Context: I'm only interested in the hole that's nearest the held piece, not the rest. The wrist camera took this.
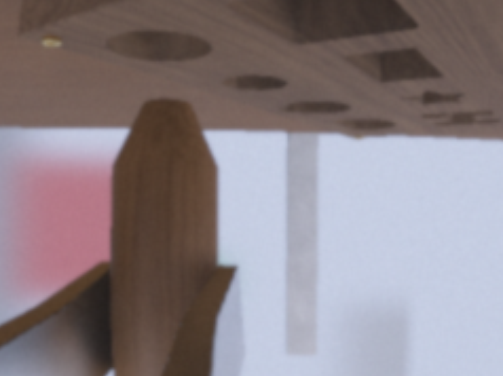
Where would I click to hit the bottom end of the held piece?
(167, 104)
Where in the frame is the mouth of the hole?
(158, 47)
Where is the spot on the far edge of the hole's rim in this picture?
(158, 61)
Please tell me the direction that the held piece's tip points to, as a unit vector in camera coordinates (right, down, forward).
[0.00, -1.00, 0.09]
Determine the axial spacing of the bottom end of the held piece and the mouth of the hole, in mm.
12.4 mm
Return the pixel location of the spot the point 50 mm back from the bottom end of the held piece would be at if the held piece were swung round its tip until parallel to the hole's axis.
(164, 334)
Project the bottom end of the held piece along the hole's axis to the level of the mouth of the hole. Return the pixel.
(170, 49)
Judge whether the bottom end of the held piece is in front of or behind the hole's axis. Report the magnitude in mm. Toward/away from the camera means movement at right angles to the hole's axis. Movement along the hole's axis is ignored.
Behind, 1.3 mm
